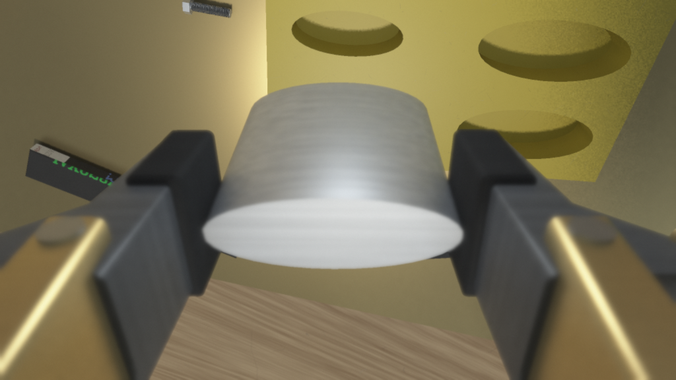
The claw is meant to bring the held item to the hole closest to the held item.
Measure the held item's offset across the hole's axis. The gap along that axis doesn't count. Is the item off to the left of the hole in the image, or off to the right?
It's off to the left.
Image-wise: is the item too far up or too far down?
Too far up
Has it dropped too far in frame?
No
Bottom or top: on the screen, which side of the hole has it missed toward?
top
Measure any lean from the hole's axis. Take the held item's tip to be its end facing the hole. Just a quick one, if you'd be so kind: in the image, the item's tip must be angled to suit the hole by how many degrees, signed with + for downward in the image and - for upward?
+3°
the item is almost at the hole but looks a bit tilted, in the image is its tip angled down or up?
its tip is angled up.
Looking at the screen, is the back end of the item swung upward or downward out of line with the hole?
downward
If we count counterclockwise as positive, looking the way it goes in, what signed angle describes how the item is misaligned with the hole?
5°
